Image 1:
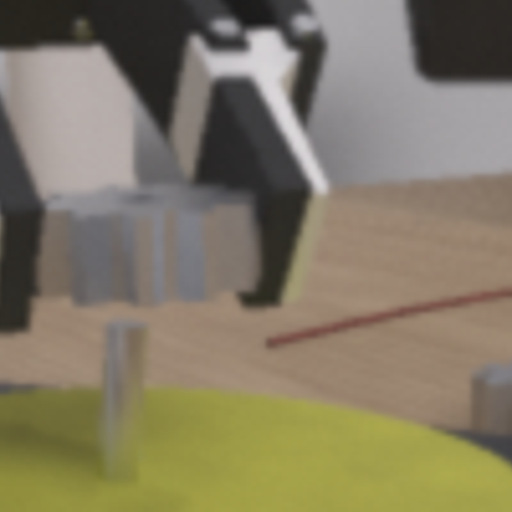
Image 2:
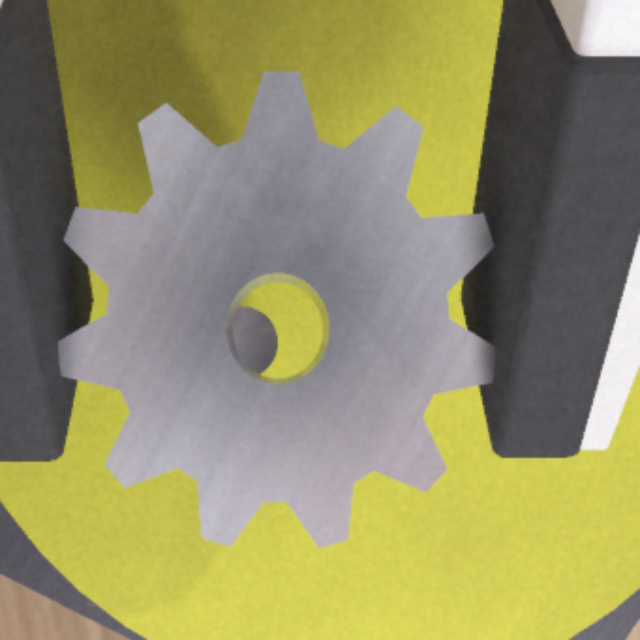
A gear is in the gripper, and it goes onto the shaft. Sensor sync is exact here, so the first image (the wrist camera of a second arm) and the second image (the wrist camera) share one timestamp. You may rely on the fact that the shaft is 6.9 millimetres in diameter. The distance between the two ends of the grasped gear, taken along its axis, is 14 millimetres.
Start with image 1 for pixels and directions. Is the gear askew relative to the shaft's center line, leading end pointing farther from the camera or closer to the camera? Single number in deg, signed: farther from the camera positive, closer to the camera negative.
1
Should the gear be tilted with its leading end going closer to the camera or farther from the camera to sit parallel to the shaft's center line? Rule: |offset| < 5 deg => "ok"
ok
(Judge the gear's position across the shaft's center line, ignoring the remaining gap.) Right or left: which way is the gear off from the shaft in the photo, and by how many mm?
Right, 2.3 mm
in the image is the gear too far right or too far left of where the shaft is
too far right
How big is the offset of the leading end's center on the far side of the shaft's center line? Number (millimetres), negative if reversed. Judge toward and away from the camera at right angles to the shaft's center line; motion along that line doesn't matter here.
2.0
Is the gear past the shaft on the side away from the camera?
Yes
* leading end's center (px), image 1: (143, 284)
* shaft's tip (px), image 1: (127, 324)
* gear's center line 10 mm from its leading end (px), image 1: (141, 223)
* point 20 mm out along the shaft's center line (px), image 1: (134, 201)
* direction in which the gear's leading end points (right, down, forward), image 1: [0.03, 0.95, 0.32]
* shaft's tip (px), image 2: (244, 342)
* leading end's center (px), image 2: (277, 331)
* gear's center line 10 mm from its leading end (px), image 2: (277, 329)
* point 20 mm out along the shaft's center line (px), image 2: (260, 344)
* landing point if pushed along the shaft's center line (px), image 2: (271, 331)
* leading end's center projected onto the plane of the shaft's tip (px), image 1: (141, 323)
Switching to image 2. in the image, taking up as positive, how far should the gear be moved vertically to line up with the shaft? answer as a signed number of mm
-1.1 mm
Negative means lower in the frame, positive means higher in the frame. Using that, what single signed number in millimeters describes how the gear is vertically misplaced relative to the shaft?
+1.1 mm
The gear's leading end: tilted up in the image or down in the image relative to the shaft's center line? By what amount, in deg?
0 deg
